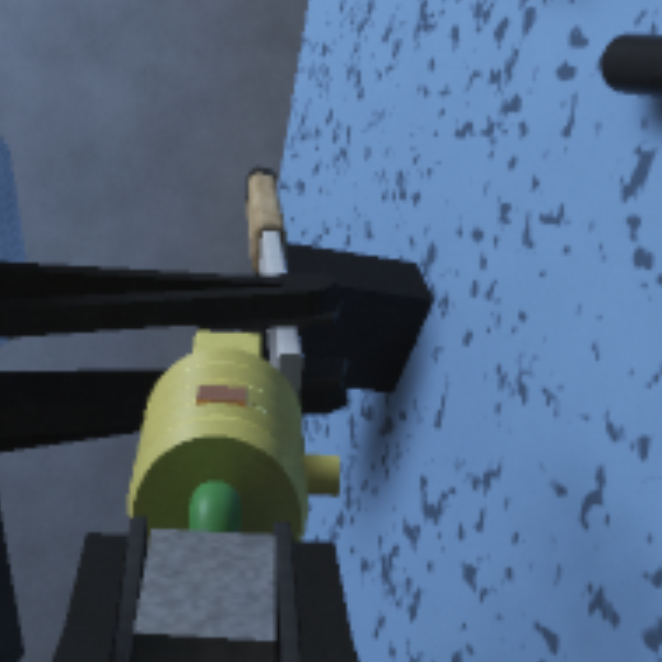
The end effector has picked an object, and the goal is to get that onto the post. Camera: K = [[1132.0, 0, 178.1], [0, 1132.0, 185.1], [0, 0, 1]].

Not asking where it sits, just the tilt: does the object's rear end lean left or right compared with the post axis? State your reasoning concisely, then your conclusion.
Leading end at (227, 379)
50 mm back along its center line: (208, 629)
If it were straight, that would be at (231, 602)
The difference has a component of 25.1 px left
At about 11.15 px/mm, that's 25.1 / 11.15 = 2.3 mm
Its rear end leans asin(2.3 / 50) = 3° that way, so its leading end points right
Answer: left
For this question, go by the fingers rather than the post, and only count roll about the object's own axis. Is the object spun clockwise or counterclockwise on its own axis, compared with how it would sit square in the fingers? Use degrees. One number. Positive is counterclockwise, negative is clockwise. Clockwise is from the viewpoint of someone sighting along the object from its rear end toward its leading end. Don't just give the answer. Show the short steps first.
Across its leading end, its midline runs from (194, 377) to (260, 380)
Square in the fingers, that would run from (194, 377) to (260, 380)
So it's rolled about 0°
Answer: 0
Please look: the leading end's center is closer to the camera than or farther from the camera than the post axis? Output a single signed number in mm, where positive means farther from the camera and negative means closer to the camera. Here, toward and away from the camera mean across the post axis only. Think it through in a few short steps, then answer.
Leading end at (227, 379), post at (288, 381)
Gap along the axis ≈ 11.1 mm
Pushed straight on, it lands at (226, 347)
Its miss has a component of 38.1 px closer to the camera
Scale that way ≈ 6.59 px/mm
Offset = 38.1 / 6.59 = 5.8 mm
Answer: -5.8
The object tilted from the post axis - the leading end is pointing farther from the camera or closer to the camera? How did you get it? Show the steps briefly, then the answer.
Leading end at (227, 379)
50 mm back along its center line: (208, 629)
If it were straight, that would be at (231, 602)
The difference has a component of 26.3 px farther from the camera
At about 9.9 px/mm, that's 26.3 / 9.9 = 2.7 mm
Its rear end leans asin(2.7 / 50) = 3° that way, so its leading end points closer to the camera
Answer: closer
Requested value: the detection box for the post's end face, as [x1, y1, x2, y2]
[274, 353, 303, 409]
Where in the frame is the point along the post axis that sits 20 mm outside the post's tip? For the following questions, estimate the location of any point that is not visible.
(298, 445)
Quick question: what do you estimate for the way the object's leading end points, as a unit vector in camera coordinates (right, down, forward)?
[0.08, -0.29, 0.96]
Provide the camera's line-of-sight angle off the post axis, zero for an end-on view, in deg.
23 degrees
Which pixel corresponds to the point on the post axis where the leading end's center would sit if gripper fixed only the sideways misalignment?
(293, 414)
